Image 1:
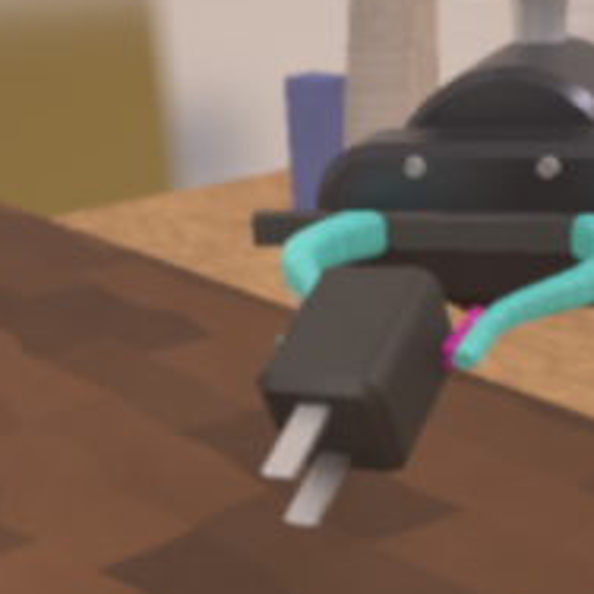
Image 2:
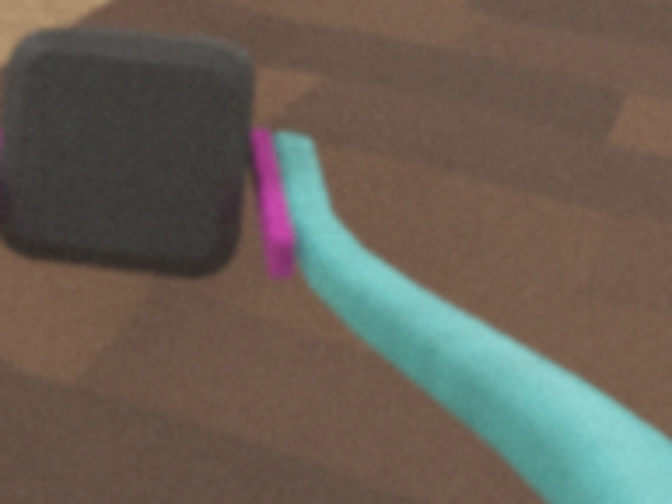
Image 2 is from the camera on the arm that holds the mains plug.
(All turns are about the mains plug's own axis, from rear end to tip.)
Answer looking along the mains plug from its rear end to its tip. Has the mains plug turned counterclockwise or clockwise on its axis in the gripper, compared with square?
Clockwise
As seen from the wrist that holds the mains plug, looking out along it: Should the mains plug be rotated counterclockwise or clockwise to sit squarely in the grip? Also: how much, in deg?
Counterclockwise, 6 deg
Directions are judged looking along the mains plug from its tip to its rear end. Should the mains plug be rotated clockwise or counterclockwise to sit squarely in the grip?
Clockwise
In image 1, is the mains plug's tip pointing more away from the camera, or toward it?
Toward
